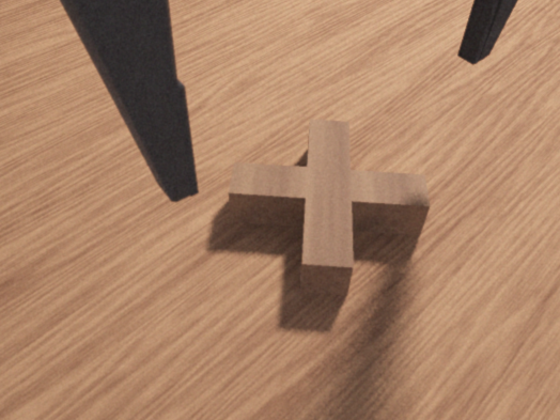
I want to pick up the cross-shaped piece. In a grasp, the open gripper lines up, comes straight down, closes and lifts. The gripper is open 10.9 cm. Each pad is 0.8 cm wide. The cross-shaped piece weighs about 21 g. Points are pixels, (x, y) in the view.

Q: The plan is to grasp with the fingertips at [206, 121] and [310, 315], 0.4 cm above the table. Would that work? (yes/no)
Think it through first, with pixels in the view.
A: Way in: clear.
The fingers overlap it by 1.2 cm from their tips.
They only catch its edge, so the first finger pushes it aside.
Answer: no
